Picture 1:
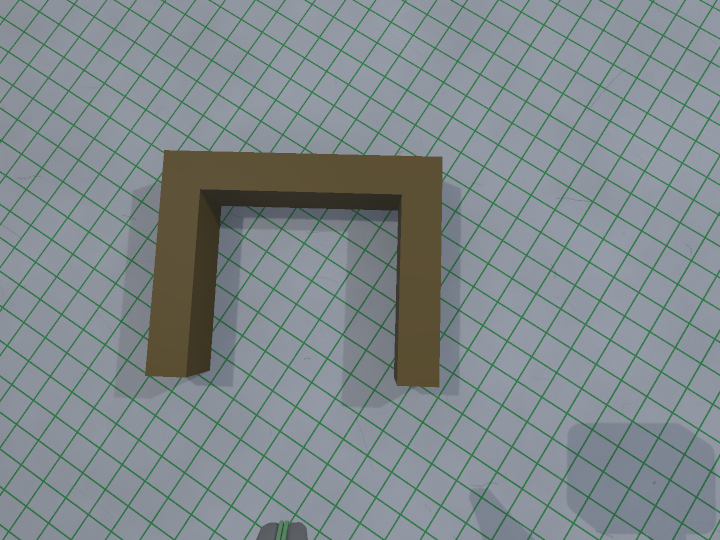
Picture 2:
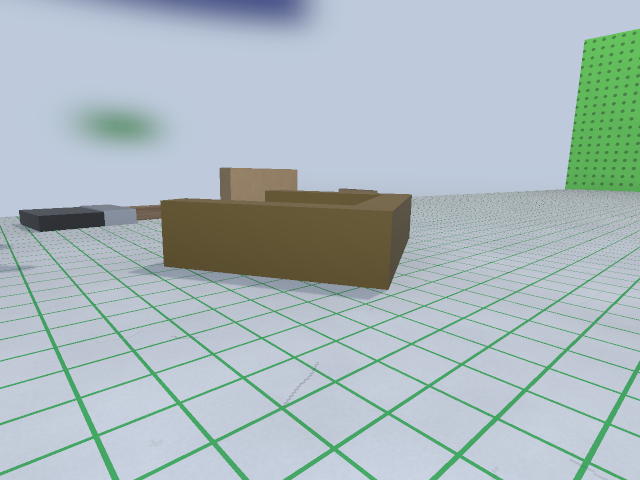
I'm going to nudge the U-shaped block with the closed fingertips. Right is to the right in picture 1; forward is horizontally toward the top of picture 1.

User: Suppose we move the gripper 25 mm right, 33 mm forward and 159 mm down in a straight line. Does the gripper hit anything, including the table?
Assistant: Yes
